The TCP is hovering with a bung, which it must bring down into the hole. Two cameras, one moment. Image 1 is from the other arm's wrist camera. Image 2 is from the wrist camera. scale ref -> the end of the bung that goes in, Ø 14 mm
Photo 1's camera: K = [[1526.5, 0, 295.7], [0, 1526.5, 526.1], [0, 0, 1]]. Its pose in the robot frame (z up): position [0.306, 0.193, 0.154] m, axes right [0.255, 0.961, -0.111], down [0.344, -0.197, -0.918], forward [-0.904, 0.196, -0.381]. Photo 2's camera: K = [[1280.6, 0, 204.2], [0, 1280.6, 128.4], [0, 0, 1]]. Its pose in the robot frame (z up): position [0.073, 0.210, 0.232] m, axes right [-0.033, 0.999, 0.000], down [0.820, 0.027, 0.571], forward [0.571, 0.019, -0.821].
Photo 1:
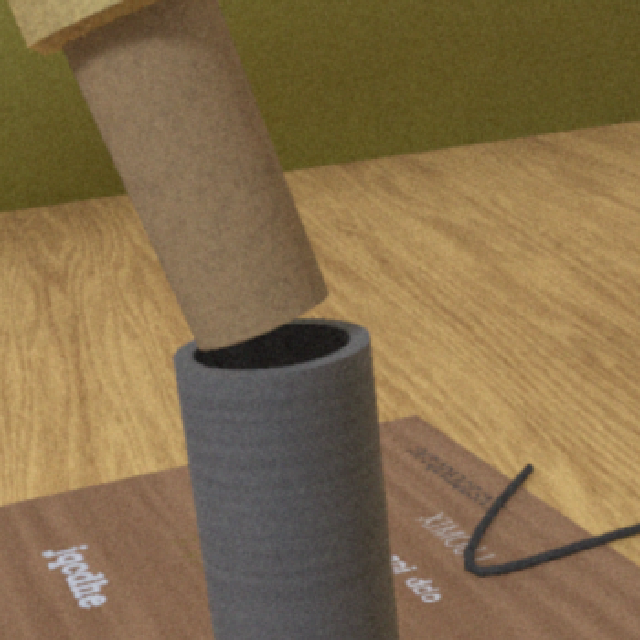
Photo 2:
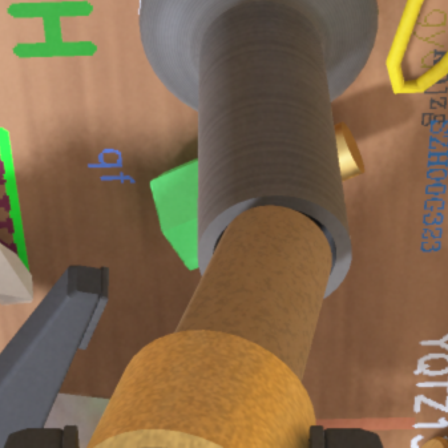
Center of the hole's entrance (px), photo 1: (271, 345)
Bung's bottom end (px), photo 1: (263, 320)
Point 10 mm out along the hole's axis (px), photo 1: (258, 238)
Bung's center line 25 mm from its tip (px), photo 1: (154, 59)
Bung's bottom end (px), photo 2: (276, 255)
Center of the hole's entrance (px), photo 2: (274, 256)
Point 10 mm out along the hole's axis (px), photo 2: (278, 314)
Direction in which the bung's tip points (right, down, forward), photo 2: [0.24, -0.43, 0.87]
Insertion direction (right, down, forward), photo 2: [0.00, -0.57, 0.82]
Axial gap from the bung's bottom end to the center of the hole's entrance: 2.0 mm
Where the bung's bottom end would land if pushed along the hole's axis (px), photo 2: (275, 243)
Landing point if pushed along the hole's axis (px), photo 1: (266, 341)
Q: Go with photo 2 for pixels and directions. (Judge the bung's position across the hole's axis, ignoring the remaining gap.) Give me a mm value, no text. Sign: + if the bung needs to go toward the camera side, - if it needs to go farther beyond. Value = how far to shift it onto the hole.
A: -1.9
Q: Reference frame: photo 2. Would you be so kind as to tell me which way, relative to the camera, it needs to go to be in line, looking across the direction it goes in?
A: Away from the camera
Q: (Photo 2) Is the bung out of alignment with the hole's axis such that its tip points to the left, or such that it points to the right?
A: Right
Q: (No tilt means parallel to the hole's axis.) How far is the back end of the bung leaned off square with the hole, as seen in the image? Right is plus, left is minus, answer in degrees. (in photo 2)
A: -13°
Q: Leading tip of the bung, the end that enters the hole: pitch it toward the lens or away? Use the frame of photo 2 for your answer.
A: Toward the lens
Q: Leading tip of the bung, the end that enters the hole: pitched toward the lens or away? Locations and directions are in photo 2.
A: Away
